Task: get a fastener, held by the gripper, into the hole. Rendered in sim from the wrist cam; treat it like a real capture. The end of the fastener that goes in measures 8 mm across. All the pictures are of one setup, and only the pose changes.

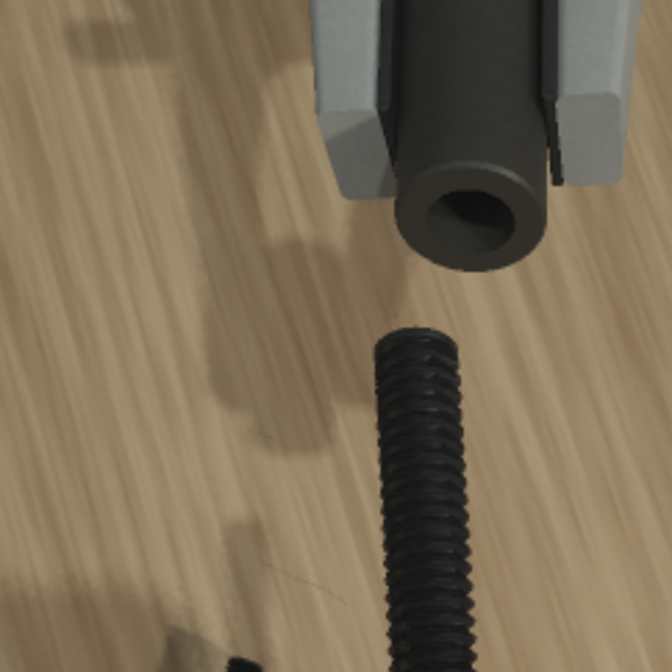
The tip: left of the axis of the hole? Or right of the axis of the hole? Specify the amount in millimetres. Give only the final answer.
5 mm left

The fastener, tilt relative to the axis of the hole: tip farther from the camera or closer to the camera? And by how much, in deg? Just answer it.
5 deg closer
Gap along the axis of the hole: 20 mm

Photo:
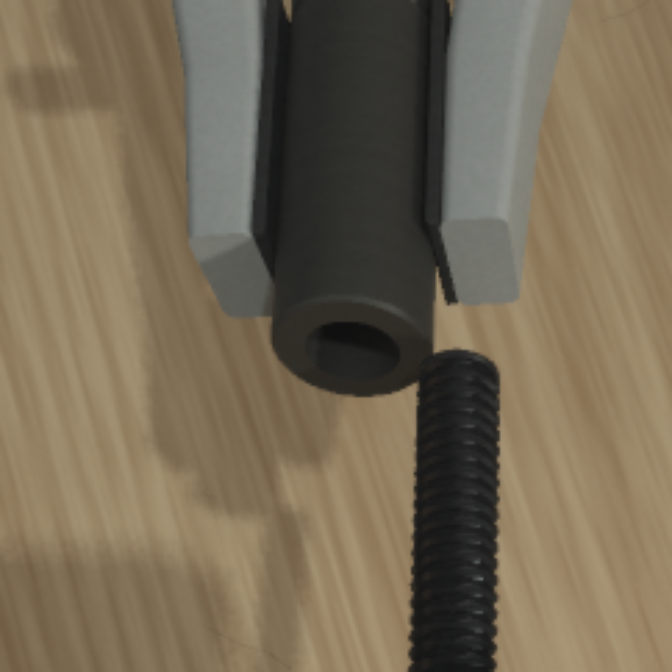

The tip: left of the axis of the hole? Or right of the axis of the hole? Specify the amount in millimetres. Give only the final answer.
10 mm right

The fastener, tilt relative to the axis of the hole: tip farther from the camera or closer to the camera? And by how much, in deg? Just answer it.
0 deg
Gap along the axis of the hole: 3 mm

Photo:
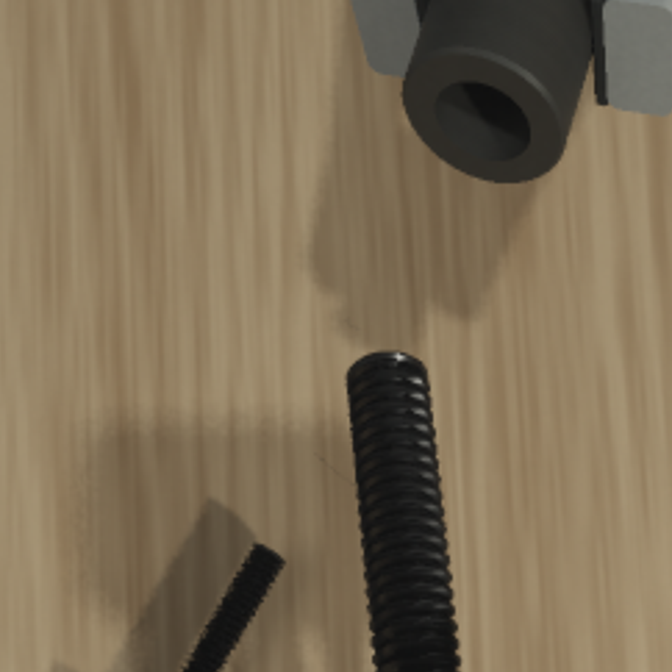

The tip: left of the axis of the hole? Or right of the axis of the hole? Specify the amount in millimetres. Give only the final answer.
1 mm left

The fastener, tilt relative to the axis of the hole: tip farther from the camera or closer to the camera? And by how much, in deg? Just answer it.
8 deg farther
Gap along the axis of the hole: 22 mm

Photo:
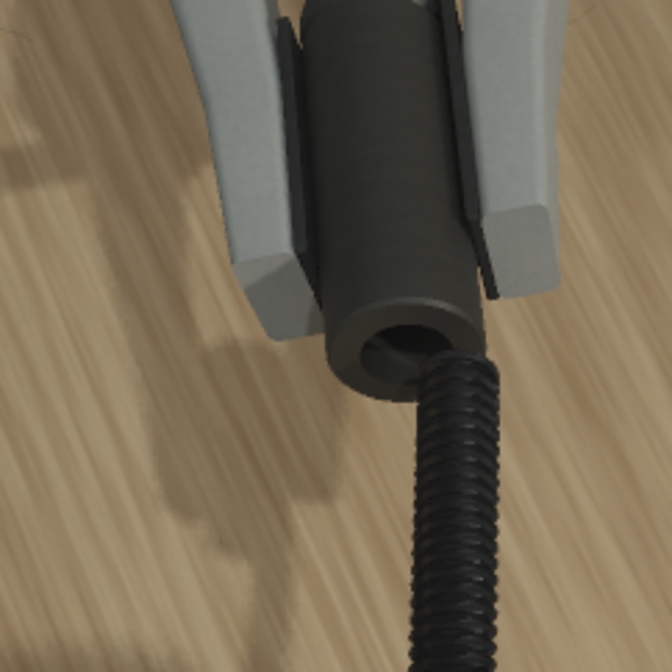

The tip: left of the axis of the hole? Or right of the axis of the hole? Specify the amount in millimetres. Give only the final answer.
5 mm right

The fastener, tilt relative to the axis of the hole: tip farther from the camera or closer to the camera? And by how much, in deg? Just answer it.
1 deg closer
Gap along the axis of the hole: 3 mm

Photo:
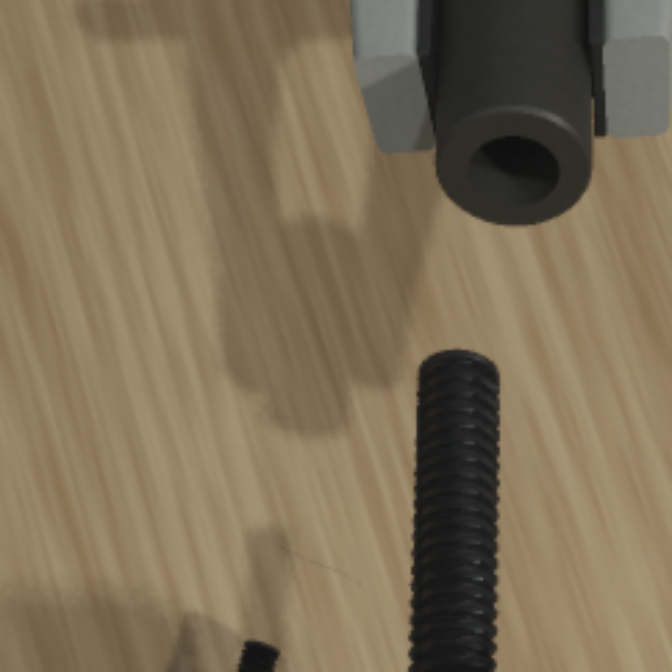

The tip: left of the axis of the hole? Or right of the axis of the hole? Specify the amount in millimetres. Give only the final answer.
5 mm left

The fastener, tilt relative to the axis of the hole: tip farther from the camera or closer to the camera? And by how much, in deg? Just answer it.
0 deg
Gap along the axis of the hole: 22 mm

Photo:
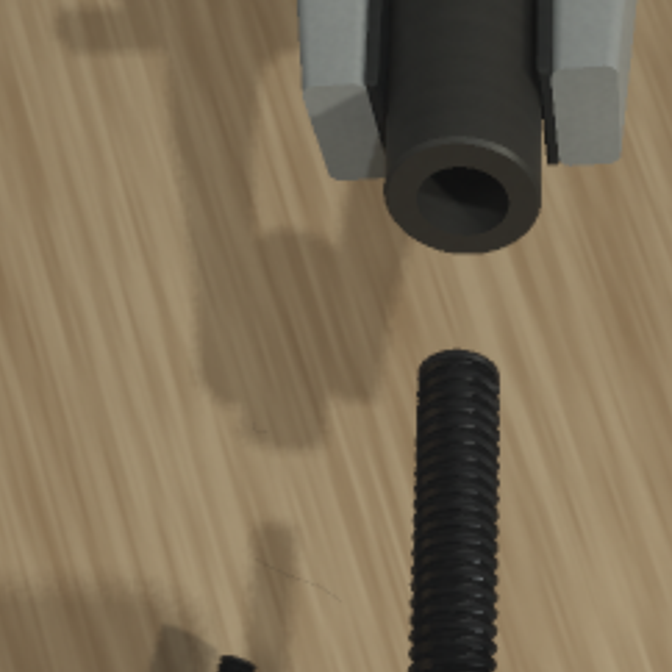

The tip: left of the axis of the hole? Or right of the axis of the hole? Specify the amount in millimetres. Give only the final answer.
0 mm

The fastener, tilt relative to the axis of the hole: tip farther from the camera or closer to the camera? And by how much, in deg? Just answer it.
0 deg
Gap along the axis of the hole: 19 mm

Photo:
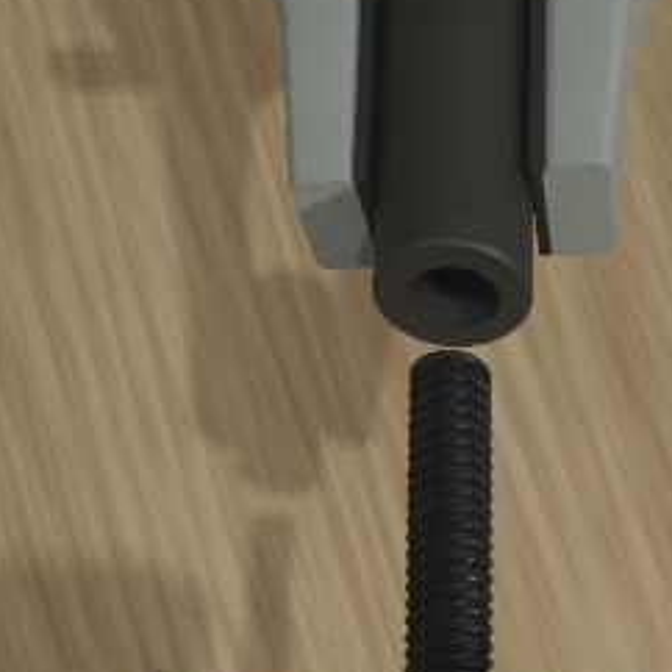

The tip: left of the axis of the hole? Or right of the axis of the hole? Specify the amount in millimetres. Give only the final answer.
0 mm

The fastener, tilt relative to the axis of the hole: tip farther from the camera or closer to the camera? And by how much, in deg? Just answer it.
0 deg
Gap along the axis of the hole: 8 mm

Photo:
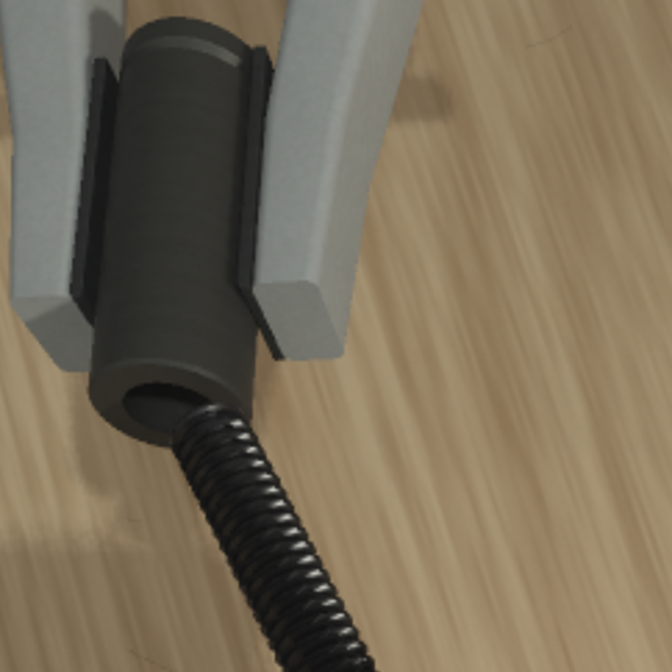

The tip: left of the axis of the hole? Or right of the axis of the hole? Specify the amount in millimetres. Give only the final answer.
4 mm right

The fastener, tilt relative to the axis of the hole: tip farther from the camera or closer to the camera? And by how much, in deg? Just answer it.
12 deg farther
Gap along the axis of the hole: 4 mm
